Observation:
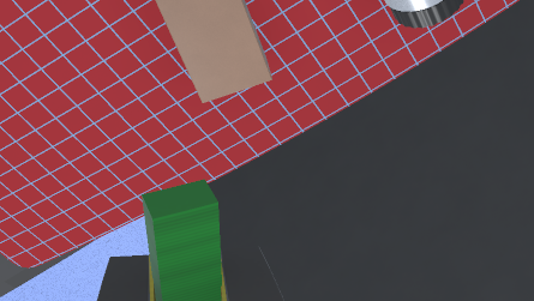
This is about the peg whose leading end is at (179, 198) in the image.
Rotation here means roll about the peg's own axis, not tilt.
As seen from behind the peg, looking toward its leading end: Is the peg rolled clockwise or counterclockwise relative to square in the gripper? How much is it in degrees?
15° clockwise
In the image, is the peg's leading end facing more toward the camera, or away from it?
Toward
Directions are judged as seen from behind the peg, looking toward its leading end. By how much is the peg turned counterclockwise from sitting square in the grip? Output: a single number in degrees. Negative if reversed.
-15
